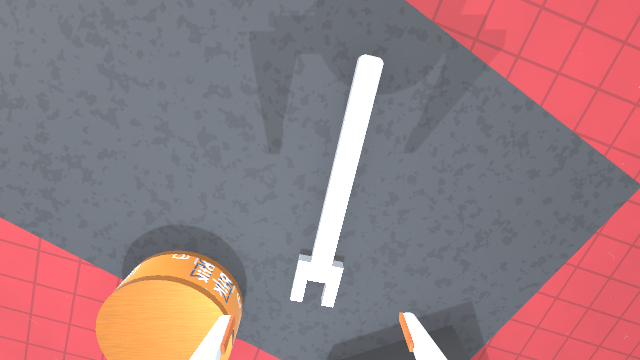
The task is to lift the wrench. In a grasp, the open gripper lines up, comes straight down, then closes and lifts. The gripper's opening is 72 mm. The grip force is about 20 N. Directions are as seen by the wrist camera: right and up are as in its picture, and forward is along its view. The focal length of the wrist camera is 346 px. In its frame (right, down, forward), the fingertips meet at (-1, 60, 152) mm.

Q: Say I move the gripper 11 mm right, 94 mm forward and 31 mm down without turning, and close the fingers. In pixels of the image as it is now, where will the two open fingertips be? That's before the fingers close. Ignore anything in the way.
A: (282, 308) and (383, 306)

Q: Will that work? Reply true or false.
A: false

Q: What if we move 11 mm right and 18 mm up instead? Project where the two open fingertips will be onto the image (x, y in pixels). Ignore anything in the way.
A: (259, 277) and (423, 275)

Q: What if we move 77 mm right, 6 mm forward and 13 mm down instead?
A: (407, 340) and (565, 338)
